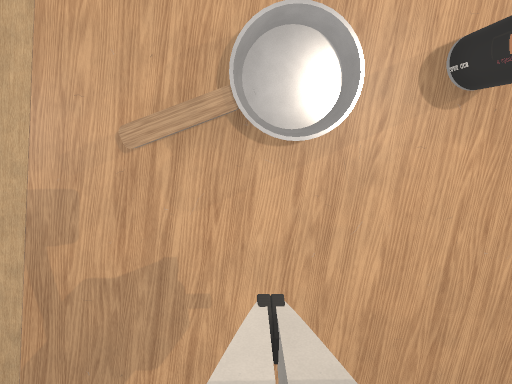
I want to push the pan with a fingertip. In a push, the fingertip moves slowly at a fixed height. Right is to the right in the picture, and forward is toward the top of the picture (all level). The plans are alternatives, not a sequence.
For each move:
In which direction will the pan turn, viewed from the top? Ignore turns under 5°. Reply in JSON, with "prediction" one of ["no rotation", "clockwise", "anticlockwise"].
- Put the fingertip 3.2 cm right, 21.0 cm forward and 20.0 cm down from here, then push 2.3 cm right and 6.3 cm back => {"prediction": "clockwise"}
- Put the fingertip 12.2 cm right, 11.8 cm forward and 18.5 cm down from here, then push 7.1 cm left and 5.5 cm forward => {"prediction": "anticlockwise"}
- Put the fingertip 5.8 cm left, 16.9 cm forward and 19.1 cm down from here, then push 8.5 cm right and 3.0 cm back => {"prediction": "clockwise"}
